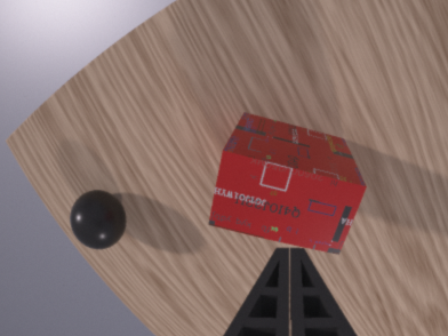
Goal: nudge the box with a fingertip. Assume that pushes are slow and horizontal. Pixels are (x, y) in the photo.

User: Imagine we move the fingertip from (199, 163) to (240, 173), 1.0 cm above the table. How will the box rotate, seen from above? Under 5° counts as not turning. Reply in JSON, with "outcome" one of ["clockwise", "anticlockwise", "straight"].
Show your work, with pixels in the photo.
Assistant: In the photo, it goes mostly right.
The center of mass is at (286, 175). Projected to the push's height, it's at (286, 157).
The push's line passes below the center of mass.
Pushing right, below the center of mass, turns it counterclockwise.
Answer: {"outcome": "anticlockwise"}
